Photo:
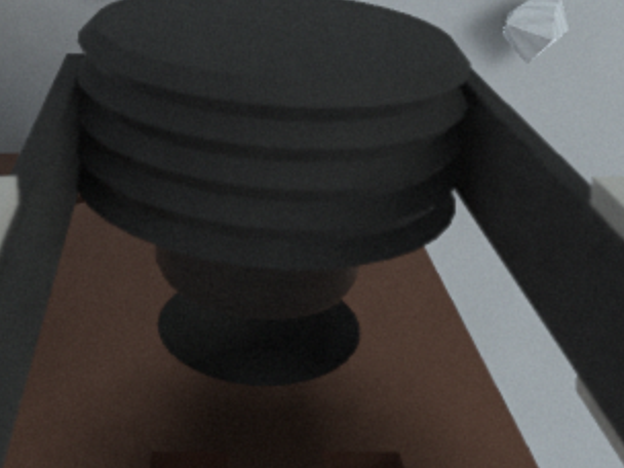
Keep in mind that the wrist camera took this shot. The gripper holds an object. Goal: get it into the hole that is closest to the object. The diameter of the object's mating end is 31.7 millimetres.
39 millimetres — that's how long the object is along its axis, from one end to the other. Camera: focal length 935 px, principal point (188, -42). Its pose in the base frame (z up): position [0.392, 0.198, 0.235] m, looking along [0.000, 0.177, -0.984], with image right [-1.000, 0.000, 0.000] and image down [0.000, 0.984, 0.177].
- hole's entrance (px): (258, 323)
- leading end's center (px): (254, 265)
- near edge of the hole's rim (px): (257, 385)
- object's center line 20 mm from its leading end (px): (263, 145)
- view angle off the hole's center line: 59°
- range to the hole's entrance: 16.5 cm
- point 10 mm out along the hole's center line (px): (259, 266)
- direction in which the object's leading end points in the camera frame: [-0.06, 0.98, 0.18]
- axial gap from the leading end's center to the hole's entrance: 12.6 mm
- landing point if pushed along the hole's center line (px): (253, 338)

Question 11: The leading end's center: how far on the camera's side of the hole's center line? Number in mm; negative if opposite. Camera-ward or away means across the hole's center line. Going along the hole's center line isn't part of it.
+4.6

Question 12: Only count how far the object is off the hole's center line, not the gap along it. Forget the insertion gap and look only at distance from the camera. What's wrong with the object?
Too close to the camera.

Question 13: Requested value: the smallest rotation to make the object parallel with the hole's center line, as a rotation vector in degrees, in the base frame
[0, 0, 3]

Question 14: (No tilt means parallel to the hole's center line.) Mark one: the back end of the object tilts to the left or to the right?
right

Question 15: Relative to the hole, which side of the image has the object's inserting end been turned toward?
Left

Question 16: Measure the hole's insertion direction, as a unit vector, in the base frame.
[0.00, 1.00, 0.00]

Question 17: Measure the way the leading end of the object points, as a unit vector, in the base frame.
[0.06, 1.00, 0.00]
